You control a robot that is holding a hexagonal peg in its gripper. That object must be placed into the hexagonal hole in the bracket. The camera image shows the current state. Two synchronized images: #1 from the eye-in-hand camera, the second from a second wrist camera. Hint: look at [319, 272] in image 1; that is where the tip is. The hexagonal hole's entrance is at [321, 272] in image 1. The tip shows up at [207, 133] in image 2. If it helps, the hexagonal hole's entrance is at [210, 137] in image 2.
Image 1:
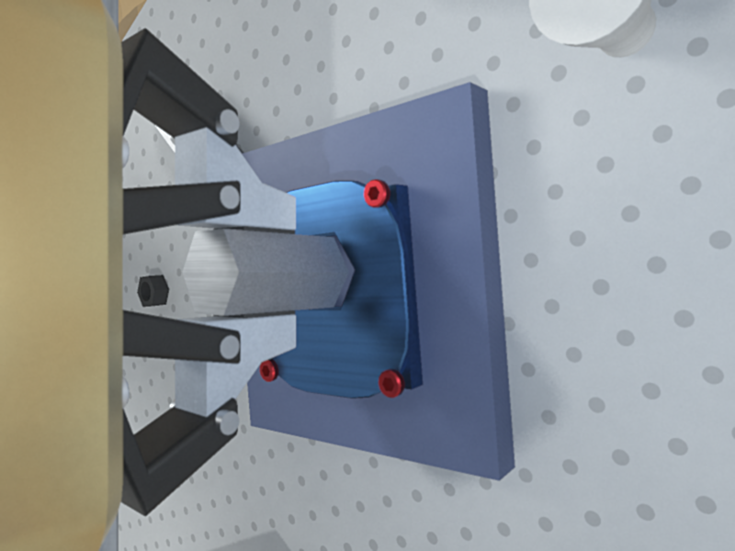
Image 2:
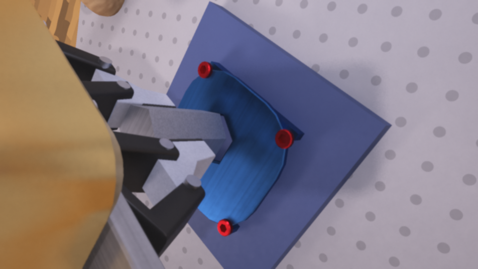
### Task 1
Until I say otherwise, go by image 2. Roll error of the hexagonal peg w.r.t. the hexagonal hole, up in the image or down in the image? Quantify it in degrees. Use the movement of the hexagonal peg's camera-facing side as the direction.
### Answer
3 degrees down
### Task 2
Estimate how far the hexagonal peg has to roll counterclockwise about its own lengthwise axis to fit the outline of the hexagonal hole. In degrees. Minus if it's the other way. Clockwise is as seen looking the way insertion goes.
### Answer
3
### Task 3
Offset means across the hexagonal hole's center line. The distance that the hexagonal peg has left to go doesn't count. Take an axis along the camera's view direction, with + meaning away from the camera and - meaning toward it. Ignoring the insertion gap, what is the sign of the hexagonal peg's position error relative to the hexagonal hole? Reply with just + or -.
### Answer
-
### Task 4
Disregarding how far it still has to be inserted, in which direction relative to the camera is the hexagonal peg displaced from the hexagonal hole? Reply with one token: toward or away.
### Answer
toward
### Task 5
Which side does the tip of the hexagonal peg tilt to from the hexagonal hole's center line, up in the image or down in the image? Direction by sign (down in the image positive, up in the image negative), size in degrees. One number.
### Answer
2
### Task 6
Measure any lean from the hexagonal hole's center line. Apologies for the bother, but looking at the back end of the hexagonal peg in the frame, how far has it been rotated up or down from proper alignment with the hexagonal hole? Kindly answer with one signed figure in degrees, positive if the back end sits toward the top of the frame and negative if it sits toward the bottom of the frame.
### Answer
+2°
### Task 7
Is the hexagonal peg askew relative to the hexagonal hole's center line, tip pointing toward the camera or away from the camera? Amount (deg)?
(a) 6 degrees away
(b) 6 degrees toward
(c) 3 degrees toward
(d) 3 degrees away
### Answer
c
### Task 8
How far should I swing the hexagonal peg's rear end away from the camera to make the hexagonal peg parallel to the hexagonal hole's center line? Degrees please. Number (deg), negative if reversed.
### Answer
-3
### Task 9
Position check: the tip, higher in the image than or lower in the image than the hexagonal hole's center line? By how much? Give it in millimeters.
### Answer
2 mm higher
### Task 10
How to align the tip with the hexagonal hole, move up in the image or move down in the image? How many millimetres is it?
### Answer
2 mm down
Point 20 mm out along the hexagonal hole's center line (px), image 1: [262, 277]
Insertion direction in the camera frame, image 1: [0.63, -0.06, 0.77]
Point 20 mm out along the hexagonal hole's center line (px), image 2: [173, 139]
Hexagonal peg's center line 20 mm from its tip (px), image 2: [168, 133]
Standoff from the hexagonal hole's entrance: 3 mm
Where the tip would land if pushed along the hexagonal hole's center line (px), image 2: [212, 133]
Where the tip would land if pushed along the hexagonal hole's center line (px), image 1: [326, 271]
